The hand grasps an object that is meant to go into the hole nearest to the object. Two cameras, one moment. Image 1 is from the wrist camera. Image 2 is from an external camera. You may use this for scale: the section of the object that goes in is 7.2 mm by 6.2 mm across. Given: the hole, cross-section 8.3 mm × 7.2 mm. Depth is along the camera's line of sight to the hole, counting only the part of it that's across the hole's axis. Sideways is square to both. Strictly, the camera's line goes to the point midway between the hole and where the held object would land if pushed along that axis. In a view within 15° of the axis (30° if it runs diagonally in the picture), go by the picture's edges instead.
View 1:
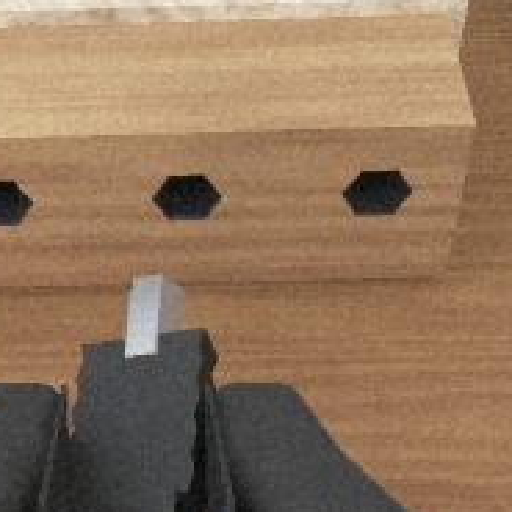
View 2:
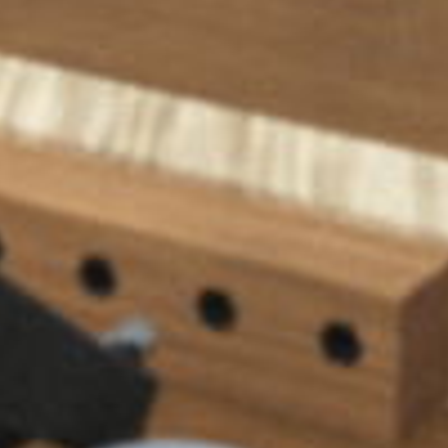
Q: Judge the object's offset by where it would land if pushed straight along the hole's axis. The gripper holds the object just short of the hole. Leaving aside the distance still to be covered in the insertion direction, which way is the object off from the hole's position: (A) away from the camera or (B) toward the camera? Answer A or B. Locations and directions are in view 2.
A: A
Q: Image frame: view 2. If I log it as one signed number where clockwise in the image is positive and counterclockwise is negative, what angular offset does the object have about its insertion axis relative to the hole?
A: -16°
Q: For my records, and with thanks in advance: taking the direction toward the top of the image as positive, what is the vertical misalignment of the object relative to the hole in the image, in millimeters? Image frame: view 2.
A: +3.2 mm
